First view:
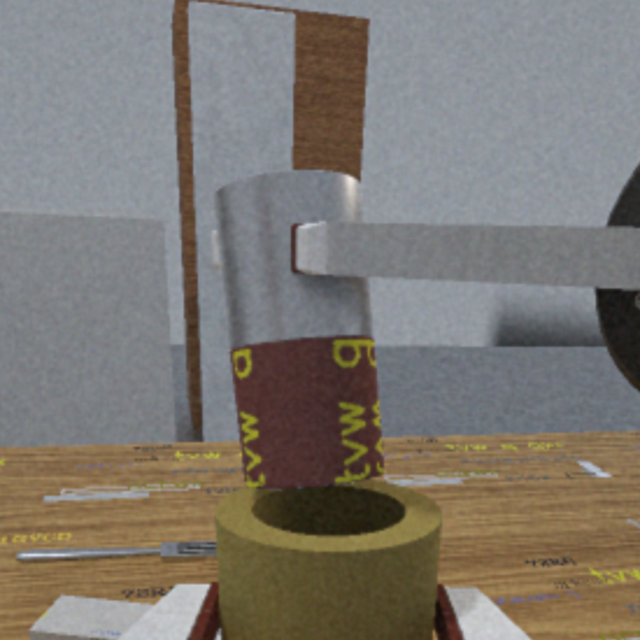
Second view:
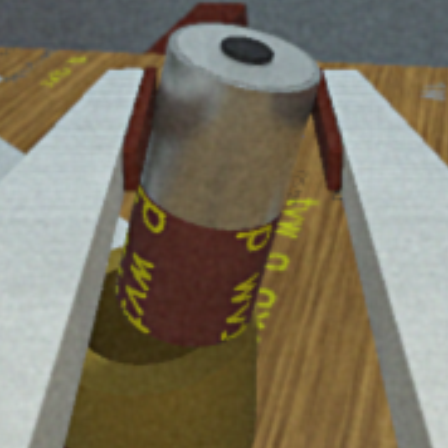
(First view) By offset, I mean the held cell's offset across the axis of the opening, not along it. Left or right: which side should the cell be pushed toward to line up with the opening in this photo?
right

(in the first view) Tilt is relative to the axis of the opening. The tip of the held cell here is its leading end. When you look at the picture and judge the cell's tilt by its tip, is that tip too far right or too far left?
The tip is too far right.

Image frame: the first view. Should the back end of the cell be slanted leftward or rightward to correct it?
It should be slanted rightward.

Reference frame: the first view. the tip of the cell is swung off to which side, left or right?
right

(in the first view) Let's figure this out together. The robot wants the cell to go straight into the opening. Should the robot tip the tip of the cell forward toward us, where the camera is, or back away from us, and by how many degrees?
Back away from us, 11 degrees.

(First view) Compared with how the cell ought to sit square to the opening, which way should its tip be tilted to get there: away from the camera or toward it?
Away from the camera

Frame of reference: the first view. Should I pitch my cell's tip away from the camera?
Yes.

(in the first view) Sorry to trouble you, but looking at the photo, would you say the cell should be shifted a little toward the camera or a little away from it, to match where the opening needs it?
toward
